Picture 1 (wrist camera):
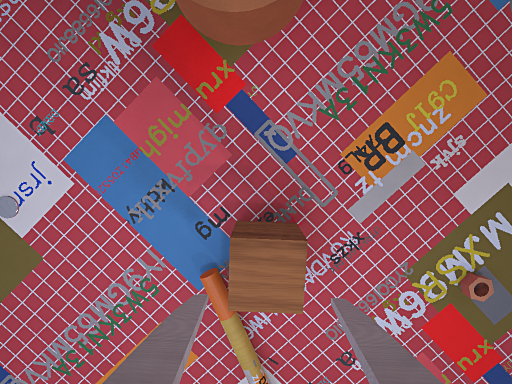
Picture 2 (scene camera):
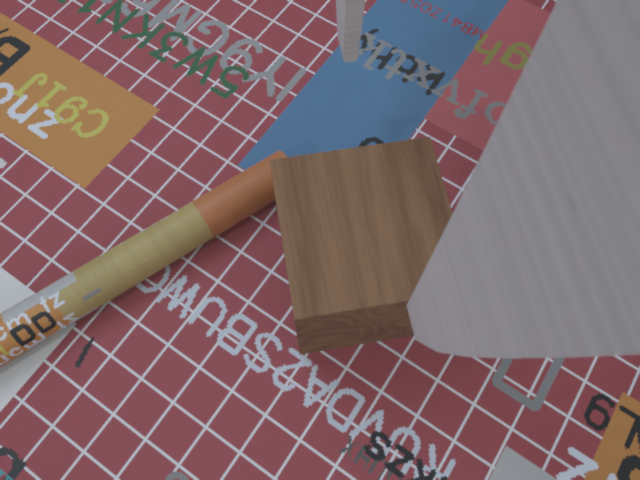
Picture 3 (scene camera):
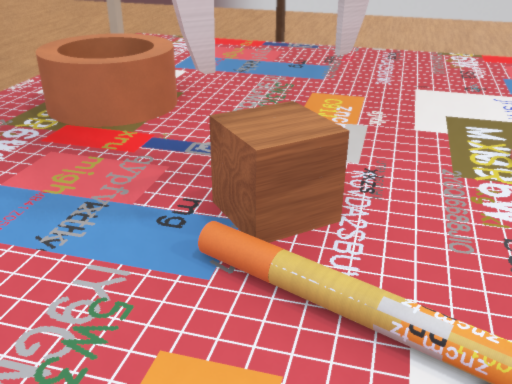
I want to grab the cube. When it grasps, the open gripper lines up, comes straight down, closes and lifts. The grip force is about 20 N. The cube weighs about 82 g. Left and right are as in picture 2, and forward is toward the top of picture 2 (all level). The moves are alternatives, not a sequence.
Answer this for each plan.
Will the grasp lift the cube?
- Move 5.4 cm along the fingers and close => Yes
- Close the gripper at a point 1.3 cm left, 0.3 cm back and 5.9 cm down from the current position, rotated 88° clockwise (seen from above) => No
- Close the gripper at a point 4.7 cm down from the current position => Yes
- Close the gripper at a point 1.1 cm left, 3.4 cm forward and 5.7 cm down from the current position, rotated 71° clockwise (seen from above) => No
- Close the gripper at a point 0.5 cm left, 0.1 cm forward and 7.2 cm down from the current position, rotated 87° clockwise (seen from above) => Yes
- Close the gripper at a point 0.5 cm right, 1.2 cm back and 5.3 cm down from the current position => No
